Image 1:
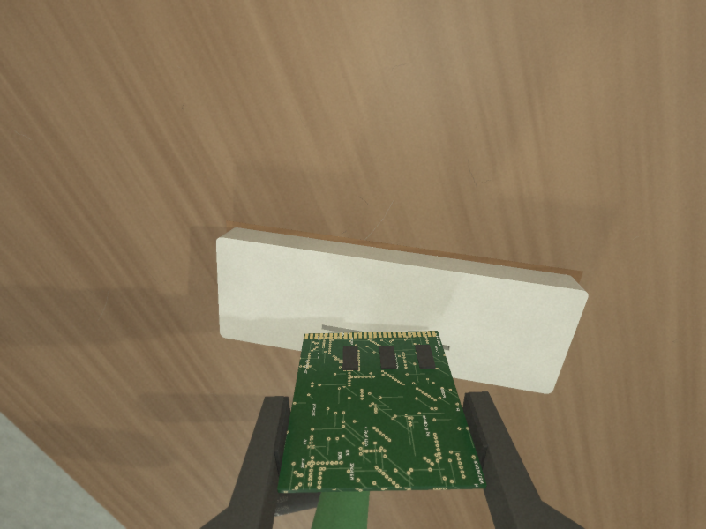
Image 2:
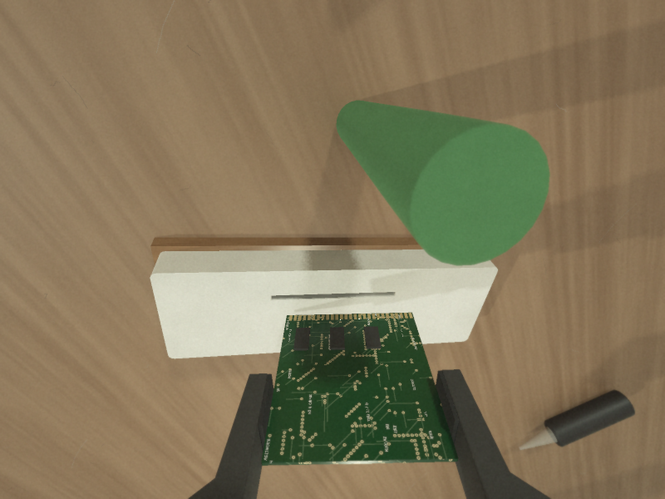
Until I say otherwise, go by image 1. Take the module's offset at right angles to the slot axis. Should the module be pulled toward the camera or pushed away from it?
pushed
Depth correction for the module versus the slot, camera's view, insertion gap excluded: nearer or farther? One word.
farther
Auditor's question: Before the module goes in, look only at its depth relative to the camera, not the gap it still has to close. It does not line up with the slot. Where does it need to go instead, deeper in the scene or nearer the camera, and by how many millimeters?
Deeper in the scene, 5 mm
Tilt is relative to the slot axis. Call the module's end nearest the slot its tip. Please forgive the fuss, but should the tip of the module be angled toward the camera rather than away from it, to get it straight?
No
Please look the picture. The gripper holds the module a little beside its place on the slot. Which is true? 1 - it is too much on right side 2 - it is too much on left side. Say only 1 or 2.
2
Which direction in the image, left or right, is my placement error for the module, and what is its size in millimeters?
Left, 6 mm
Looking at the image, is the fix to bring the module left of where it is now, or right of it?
The fix is to bring it right.
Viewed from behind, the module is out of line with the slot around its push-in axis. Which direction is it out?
Counterclockwise
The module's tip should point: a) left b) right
b
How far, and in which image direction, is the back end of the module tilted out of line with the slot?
9° to the right
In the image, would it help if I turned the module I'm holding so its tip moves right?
Yes
